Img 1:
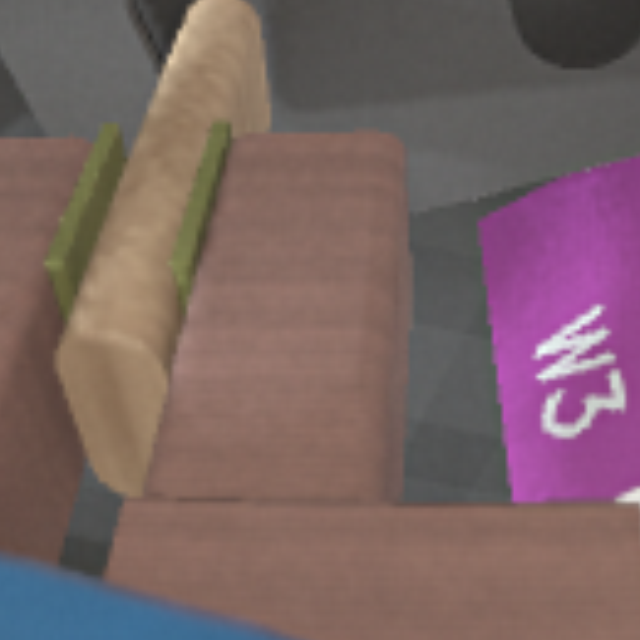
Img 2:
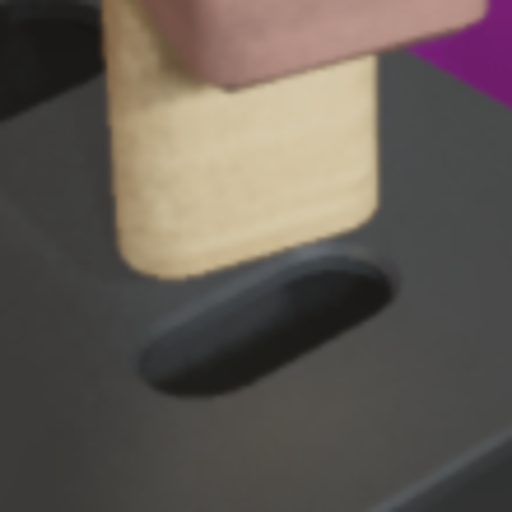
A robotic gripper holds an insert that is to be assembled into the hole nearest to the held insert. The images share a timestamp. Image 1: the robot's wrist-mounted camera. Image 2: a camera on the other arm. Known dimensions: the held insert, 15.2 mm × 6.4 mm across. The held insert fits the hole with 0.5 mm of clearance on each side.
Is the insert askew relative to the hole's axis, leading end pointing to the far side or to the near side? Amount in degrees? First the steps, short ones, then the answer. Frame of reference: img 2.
If it were straight, the insert would be seen about 56° from end-on
It's seen about 53° from end-on
Its back end leans 56 - 53 = 3° to the near side, so its leading end points to the far side
=> 3 degrees to the far side
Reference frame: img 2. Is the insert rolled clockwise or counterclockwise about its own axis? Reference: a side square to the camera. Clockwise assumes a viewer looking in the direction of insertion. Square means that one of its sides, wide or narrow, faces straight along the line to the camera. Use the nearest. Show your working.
Across its leading end, its midline runs from [124, 256] to [369, 185]
Square to the camera, that would run from [115, 227] to [381, 213]
So it's rolled about 22° counterclockwise
=> counterclockwise
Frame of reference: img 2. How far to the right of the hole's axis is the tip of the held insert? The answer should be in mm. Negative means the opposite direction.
-0.5
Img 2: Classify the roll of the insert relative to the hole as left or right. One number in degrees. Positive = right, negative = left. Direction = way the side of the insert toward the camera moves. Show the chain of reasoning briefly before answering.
Across its leading end, its midline runs from [124, 256] to [369, 185]
Matched to the hole, that would run from [142, 275] to [351, 168]
So it's rolled about 16° left
=> -16
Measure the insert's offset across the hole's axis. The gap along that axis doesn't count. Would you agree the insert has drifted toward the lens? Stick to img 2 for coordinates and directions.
No
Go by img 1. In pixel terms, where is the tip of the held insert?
[228, 72]
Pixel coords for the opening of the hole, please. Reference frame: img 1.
[191, 43]
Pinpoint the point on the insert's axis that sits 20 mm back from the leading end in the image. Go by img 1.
[183, 218]
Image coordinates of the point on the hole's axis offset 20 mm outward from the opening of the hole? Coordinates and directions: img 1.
[156, 171]
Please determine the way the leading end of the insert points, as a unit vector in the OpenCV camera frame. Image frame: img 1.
[0.01, -0.64, 0.77]
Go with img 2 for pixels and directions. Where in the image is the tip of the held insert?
[249, 220]
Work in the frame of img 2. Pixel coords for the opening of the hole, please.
[267, 317]
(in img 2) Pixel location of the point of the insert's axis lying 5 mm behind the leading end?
[246, 149]
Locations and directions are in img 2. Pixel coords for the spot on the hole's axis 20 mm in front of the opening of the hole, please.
[239, 15]
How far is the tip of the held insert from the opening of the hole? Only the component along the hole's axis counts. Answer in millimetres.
4.2 mm
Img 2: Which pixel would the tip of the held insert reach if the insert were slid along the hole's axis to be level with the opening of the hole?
[255, 280]
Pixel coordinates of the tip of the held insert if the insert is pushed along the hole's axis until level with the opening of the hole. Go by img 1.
[233, 49]
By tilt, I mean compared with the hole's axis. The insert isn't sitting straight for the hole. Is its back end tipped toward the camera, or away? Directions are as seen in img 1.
Away
